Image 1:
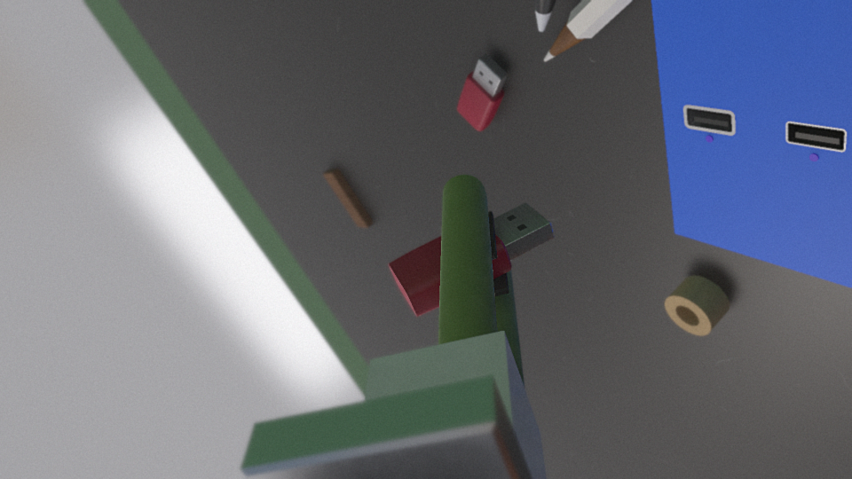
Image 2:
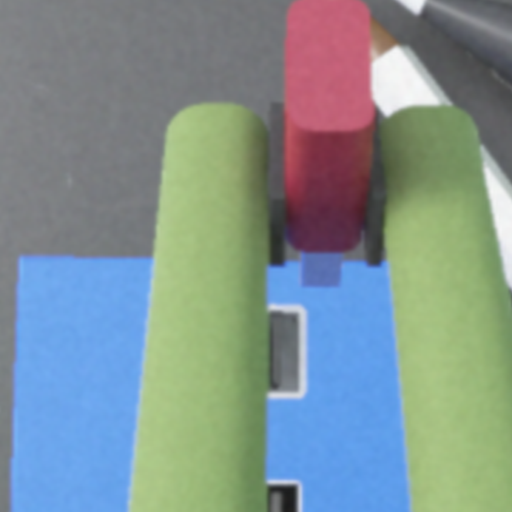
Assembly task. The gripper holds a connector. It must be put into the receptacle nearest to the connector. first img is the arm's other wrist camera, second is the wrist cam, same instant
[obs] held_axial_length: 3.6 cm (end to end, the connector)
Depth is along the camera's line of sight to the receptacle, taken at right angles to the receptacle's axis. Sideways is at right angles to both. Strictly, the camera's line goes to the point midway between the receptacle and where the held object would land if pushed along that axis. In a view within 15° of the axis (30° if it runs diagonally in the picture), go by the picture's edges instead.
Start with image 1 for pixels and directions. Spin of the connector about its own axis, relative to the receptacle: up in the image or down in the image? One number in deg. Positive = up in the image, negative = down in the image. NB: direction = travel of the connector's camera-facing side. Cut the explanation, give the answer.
-0.3
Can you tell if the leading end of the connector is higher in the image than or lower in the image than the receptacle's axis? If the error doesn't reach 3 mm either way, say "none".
Higher
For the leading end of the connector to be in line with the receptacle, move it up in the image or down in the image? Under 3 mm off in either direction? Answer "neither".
Down
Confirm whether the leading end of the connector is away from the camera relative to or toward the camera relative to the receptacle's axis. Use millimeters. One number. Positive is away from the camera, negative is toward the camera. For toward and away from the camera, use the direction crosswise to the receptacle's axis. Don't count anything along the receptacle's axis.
5
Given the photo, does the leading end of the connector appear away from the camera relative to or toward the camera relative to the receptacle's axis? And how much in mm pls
Away, 5 mm
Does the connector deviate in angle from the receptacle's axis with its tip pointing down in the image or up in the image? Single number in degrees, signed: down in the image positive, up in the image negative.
9.4
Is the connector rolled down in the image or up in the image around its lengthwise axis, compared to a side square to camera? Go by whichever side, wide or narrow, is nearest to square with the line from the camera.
Down
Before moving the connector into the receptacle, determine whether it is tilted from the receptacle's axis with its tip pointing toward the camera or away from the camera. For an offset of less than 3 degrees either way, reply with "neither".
Toward
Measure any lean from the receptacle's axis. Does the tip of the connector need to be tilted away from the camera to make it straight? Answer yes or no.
yes
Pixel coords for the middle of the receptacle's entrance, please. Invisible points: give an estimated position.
[708, 119]
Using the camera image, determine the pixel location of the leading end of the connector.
[540, 219]
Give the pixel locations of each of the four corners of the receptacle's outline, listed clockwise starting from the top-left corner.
[686, 107], [731, 114], [732, 132], [687, 125]
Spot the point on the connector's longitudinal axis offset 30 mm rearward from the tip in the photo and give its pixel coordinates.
[425, 277]
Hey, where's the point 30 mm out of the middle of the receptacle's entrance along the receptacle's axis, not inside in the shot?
[636, 175]
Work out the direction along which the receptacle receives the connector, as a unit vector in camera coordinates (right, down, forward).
[0.75, -0.52, 0.41]
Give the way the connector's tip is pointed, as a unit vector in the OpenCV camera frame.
[0.89, -0.44, 0.13]
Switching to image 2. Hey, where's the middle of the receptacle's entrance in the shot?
[283, 351]
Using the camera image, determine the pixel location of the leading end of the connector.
[319, 242]
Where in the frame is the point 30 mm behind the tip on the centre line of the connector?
[328, 96]
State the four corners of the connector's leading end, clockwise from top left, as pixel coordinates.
[299, 197], [337, 197], [340, 288], [300, 288]
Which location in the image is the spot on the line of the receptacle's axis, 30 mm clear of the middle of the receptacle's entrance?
[296, 328]
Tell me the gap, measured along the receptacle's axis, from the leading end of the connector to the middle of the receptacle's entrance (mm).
56 mm
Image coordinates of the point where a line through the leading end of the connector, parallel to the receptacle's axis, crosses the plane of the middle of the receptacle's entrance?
[289, 307]
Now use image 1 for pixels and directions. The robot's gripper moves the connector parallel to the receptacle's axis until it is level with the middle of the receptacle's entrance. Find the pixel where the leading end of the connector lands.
[684, 113]
